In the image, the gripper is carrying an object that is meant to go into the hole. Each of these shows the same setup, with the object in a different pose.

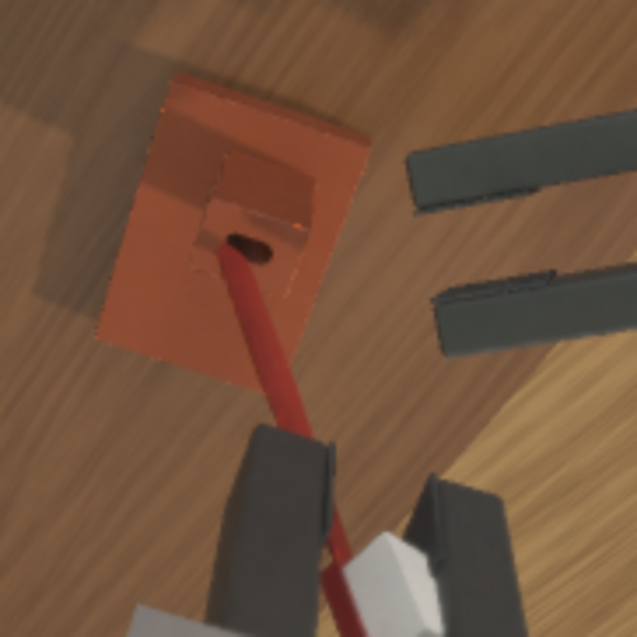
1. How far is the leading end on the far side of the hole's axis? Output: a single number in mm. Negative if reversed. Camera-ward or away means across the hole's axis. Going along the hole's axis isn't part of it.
+1.3

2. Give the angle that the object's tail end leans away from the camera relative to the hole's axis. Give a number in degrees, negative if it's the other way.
+2

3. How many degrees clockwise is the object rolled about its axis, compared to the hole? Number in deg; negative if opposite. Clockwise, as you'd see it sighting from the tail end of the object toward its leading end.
+25

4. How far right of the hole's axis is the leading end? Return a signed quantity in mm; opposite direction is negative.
-3.8

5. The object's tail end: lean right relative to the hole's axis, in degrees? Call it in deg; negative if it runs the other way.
+17
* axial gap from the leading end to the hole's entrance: 0.9 mm

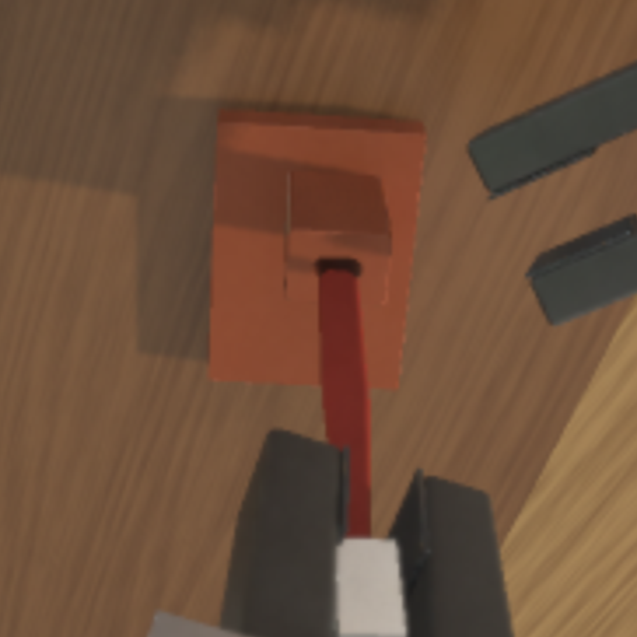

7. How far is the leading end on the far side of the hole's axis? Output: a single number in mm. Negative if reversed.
+0.8

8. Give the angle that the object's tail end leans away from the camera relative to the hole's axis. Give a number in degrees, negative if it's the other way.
0

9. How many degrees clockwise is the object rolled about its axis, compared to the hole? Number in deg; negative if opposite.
0

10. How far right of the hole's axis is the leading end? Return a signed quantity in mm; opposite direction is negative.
-0.1

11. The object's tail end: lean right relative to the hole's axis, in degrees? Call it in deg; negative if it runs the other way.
0
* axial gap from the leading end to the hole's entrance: 1.5 mm

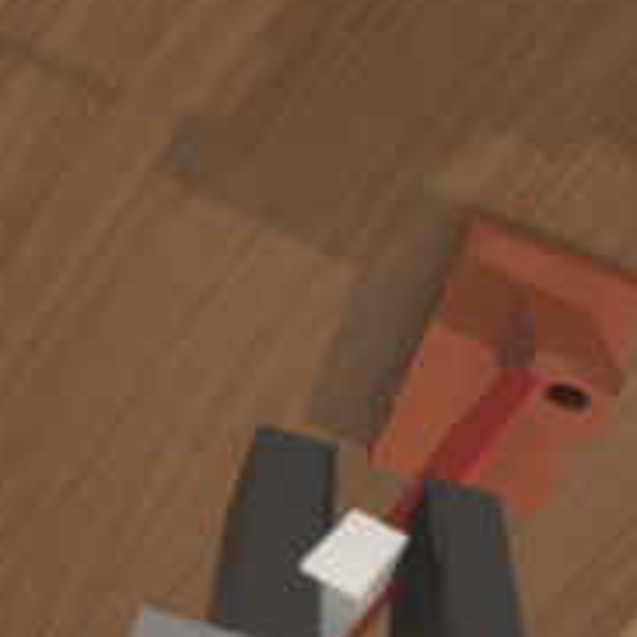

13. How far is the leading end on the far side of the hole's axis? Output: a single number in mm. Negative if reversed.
-11.8

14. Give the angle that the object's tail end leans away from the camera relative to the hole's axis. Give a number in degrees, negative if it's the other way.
-14

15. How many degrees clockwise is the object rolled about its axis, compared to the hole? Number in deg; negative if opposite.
-1

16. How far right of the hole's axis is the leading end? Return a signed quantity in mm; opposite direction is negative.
-7.7

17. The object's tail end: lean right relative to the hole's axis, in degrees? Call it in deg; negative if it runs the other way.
-17
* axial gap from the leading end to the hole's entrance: 5.6 mm
